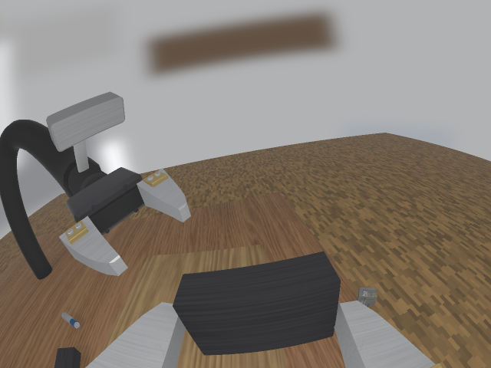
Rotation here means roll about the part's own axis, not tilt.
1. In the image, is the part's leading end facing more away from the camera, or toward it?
Away
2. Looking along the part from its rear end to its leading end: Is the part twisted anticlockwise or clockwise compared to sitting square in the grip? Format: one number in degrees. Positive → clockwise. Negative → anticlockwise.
-10.6
